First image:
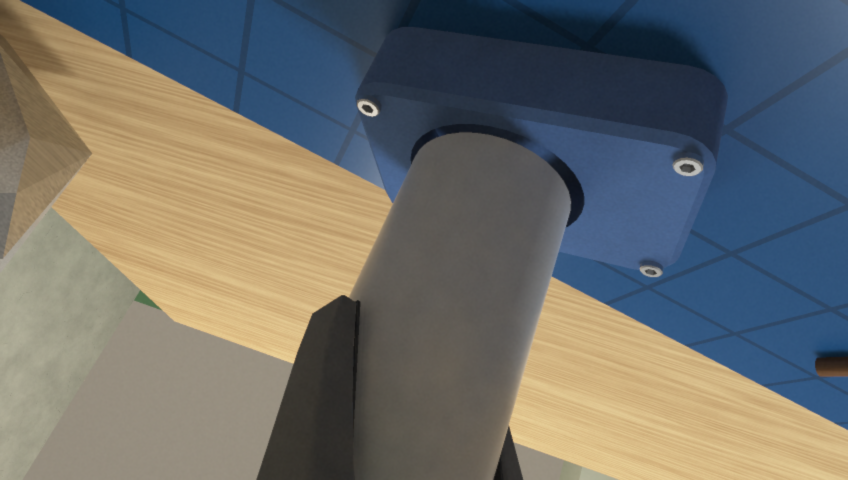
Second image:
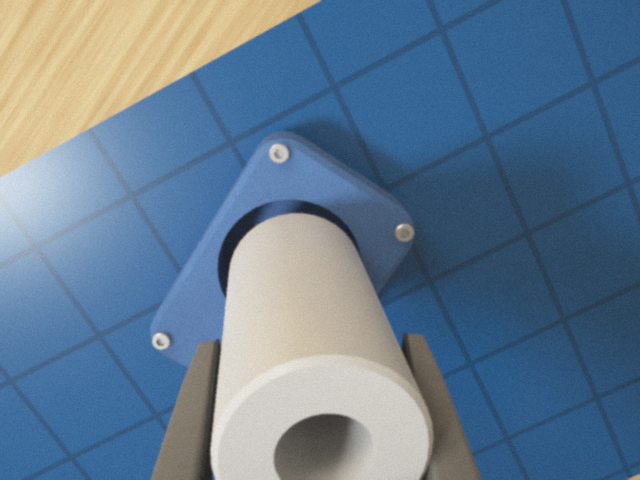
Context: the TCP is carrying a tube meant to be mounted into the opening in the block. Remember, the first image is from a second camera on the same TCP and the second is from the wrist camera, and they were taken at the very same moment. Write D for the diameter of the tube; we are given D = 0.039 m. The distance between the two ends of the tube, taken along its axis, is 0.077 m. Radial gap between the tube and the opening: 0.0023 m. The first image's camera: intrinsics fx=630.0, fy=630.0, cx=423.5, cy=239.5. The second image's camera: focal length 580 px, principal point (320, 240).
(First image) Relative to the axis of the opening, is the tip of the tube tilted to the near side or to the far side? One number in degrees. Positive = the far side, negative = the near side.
4

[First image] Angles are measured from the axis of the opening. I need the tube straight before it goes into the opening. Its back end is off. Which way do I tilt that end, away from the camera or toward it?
Away from the camera.
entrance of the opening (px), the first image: (494, 185)
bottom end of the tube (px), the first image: (489, 191)
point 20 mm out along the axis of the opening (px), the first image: (468, 254)
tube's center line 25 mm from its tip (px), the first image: (456, 278)
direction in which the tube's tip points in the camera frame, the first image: [0.34, -0.79, 0.50]
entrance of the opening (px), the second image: (290, 270)
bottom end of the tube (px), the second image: (295, 276)
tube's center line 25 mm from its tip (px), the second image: (302, 315)
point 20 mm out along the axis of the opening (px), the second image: (290, 295)
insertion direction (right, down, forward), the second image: [-0.05, -0.30, 0.95]
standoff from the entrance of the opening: 3.3 mm
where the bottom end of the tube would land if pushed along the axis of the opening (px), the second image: (295, 272)
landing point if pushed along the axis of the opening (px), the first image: (493, 180)

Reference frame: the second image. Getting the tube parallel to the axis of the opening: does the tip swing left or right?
right

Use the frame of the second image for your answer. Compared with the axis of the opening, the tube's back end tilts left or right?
right
